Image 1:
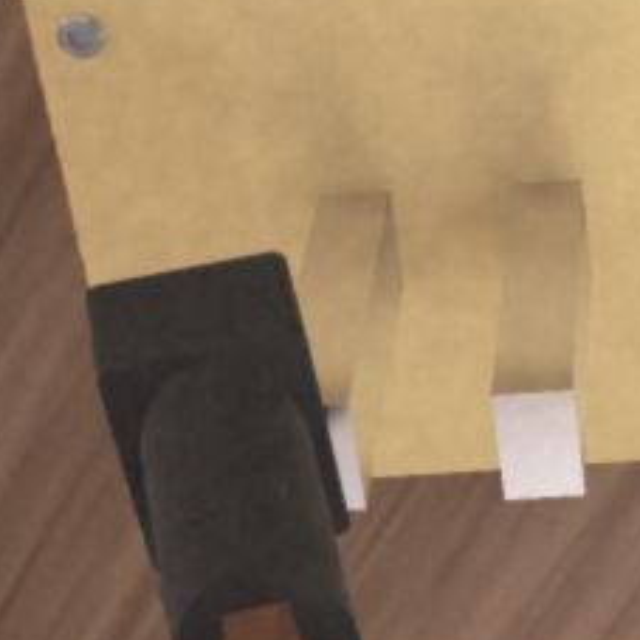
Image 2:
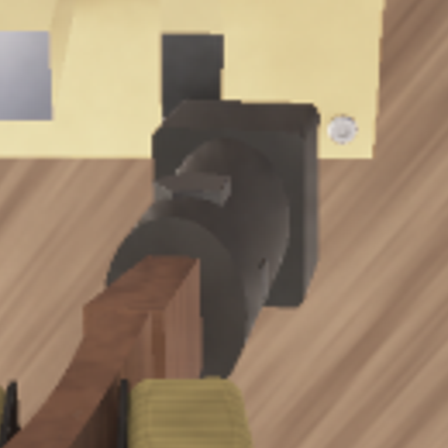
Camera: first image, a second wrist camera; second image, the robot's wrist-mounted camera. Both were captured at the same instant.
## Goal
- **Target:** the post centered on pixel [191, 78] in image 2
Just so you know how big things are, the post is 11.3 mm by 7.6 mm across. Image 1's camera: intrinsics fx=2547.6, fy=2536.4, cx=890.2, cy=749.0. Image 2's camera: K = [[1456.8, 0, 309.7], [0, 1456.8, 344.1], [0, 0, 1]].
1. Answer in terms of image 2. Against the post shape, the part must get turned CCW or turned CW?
CW
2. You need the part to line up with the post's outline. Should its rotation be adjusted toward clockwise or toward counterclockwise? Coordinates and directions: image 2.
It should be adjusted toward clockwise.
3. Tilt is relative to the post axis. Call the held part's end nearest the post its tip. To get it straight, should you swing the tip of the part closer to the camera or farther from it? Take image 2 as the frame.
closer
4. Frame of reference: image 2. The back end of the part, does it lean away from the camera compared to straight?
No
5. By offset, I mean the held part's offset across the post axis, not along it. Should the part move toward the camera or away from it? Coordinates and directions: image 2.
toward
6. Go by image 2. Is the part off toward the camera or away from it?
away
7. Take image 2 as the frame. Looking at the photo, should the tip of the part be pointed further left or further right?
It should be pointed further left.
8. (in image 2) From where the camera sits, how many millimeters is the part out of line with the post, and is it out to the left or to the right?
6 mm, to the right
